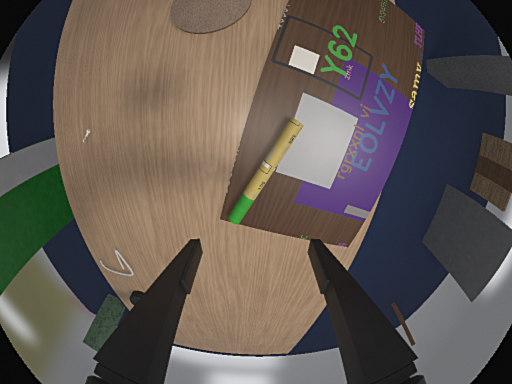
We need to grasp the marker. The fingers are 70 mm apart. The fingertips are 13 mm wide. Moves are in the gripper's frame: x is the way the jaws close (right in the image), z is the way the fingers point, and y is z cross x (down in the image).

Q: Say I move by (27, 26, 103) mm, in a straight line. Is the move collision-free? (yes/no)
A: no
